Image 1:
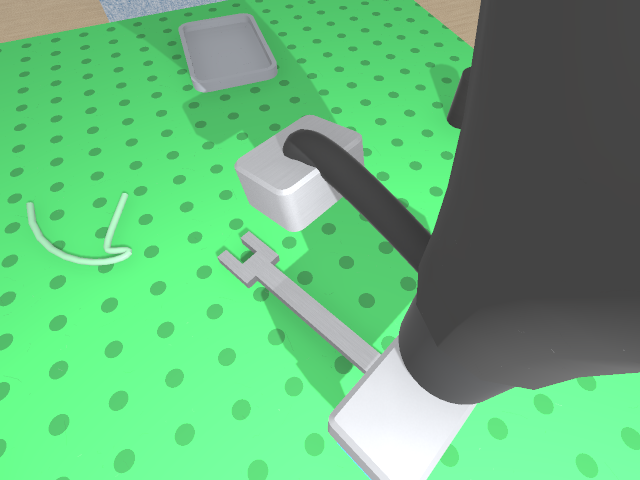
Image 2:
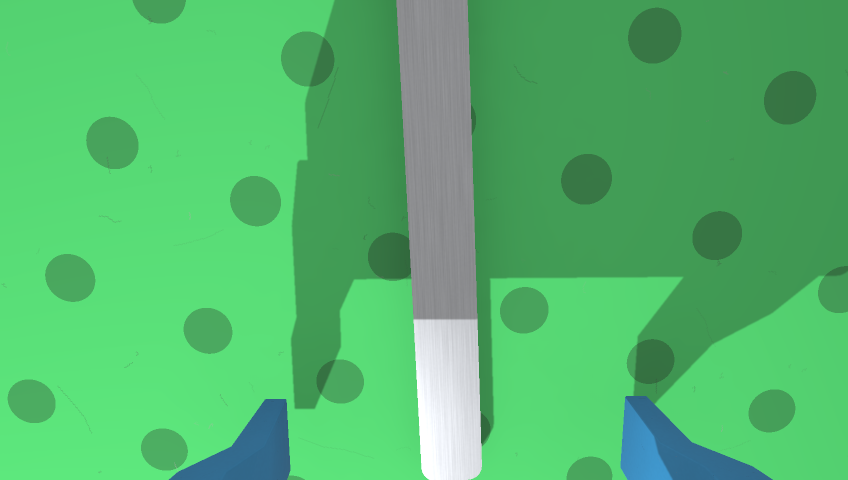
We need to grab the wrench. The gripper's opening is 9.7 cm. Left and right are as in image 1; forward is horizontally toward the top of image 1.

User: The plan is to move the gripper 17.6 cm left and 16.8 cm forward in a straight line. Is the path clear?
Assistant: Yes.
